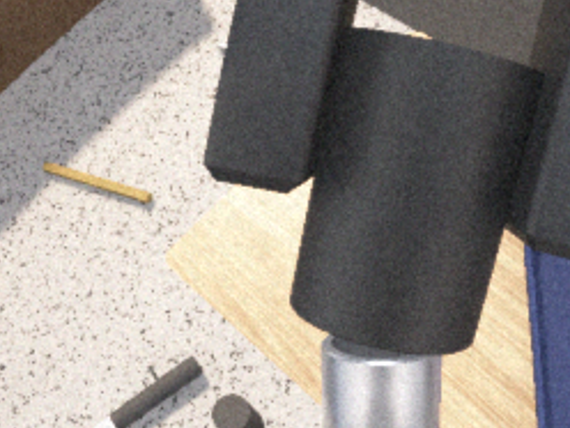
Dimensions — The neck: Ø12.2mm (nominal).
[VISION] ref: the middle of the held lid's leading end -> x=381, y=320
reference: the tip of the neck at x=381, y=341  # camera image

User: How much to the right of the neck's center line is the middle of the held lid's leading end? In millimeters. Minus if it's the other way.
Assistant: 0.0

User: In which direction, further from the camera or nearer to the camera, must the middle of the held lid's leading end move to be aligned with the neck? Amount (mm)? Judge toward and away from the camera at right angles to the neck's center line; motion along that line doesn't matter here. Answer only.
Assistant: 0.0 mm

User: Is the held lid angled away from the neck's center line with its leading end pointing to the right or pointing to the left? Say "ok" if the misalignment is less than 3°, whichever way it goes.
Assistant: left

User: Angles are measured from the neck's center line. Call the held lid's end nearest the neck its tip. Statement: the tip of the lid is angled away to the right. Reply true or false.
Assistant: false

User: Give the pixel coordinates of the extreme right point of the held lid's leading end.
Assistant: x=472, y=339

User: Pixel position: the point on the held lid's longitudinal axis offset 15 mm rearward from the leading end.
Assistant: x=416, y=171

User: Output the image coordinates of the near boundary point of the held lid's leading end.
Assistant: x=381, y=350

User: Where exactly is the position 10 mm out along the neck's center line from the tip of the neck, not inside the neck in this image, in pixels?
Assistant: x=381, y=242

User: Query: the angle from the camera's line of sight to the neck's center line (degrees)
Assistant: 71

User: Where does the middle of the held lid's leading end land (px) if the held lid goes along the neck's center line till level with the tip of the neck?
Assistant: x=381, y=341
